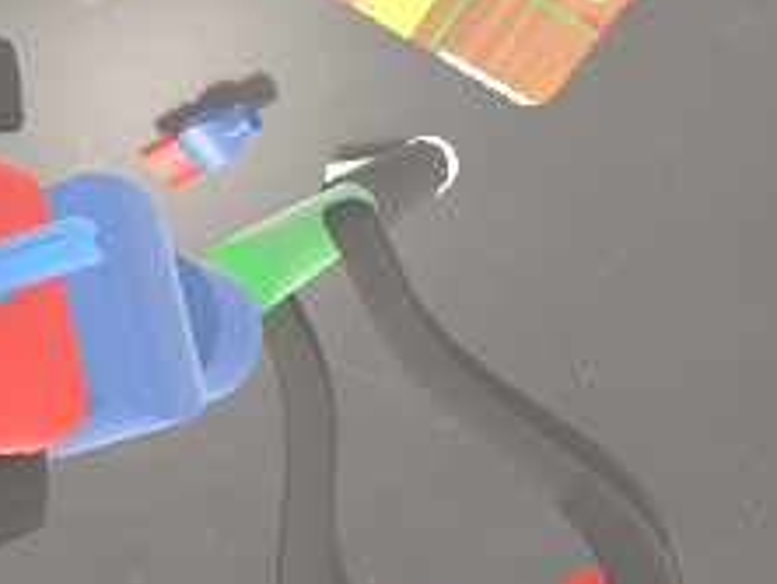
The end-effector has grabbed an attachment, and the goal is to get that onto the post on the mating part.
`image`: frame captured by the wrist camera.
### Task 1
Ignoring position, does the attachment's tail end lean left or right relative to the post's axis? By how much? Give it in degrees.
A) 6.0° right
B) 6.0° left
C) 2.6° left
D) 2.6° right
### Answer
C
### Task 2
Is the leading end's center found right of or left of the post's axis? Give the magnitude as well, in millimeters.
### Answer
right, 4.6 mm
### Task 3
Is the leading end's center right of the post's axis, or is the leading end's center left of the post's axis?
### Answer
right
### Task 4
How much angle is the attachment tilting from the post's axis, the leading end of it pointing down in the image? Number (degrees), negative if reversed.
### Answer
16.9
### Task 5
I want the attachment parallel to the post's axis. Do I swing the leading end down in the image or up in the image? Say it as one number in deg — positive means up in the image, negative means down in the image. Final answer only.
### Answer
16.9
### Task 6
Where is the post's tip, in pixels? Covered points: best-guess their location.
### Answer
(235, 281)
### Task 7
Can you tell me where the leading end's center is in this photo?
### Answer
(196, 332)
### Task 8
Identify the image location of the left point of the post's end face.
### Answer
(195, 280)
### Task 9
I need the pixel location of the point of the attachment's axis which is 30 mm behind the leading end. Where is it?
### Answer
(42, 309)
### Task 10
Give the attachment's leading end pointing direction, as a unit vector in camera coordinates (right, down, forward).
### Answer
[0.17, 0.13, 0.98]
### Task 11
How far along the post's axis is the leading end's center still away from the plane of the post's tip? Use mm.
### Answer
26.0 mm
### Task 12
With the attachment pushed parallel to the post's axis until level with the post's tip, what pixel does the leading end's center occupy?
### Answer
(272, 282)
